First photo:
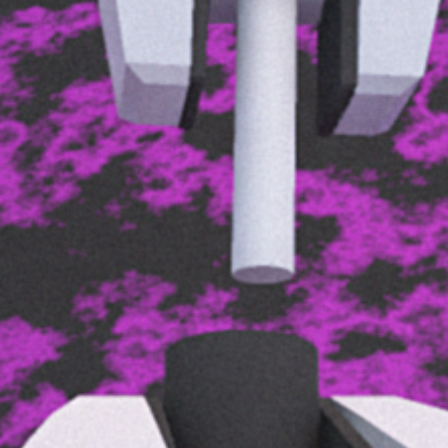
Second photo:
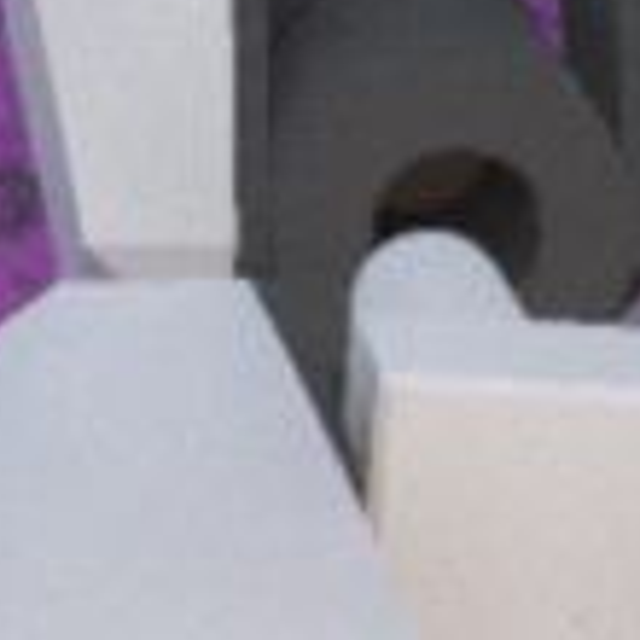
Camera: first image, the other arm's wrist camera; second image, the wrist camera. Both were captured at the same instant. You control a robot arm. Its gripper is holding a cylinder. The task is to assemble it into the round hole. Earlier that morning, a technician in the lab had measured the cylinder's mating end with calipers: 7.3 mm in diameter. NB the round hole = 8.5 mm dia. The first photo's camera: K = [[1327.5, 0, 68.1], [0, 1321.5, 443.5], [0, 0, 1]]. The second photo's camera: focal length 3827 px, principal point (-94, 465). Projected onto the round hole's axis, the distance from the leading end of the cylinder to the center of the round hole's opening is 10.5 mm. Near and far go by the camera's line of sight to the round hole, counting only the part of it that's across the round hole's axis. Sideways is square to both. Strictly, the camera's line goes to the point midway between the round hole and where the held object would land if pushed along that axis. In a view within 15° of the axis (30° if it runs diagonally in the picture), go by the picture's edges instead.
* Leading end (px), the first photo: (262, 274)
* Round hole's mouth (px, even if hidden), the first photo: (241, 354)
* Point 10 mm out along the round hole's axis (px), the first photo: (241, 275)
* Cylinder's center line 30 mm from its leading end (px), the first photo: (266, 44)
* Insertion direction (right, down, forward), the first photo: [-0.03, 0.97, -0.25]
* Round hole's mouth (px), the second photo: (457, 236)
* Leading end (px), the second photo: (427, 308)
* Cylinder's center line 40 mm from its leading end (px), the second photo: (546, 539)
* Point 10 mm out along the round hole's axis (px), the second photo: (482, 292)
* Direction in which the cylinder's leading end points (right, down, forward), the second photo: [0.02, -0.26, 0.97]
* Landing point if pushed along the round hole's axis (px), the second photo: (403, 248)
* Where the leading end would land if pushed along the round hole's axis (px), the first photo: (262, 356)

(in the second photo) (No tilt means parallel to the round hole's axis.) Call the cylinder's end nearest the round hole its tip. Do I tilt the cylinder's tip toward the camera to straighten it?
Yes.

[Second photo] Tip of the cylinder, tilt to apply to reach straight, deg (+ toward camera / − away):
4°

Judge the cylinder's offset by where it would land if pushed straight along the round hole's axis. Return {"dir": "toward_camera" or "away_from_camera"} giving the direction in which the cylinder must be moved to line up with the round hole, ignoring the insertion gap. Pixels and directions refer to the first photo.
{"dir": "toward_camera"}

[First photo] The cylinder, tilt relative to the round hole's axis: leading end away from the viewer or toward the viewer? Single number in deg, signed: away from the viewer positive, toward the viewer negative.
+4

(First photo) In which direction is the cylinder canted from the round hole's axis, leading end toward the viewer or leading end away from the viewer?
Away
